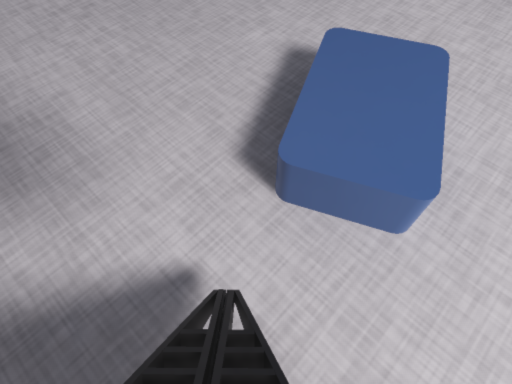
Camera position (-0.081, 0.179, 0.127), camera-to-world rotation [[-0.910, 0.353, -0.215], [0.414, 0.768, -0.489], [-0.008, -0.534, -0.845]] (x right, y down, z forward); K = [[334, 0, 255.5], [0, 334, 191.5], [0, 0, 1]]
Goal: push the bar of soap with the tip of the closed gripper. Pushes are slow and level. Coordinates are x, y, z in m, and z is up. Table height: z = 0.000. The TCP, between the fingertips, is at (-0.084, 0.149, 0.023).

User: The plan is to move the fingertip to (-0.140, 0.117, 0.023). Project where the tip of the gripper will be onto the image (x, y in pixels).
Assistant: (329, 159)

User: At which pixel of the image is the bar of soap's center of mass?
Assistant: (364, 119)

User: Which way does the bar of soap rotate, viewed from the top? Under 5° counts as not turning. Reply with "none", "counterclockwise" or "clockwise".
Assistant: none

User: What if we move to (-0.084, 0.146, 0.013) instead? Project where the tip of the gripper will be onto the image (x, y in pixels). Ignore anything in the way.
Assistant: (225, 295)

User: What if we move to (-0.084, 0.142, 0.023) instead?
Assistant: (217, 273)

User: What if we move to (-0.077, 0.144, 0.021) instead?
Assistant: (200, 292)

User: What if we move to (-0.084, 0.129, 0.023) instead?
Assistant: (204, 240)
